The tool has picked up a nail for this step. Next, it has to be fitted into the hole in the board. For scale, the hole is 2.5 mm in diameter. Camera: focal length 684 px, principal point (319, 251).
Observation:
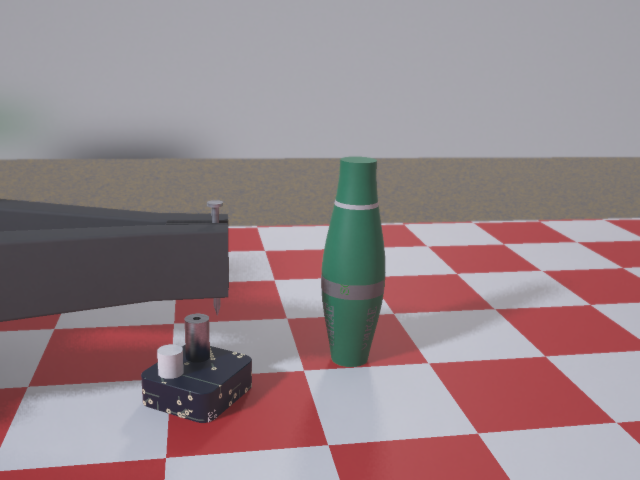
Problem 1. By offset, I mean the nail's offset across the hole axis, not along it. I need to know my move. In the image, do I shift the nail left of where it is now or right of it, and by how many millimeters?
Left of it, 6.5 mm

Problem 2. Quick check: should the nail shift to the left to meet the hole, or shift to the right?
It should shift to the left.
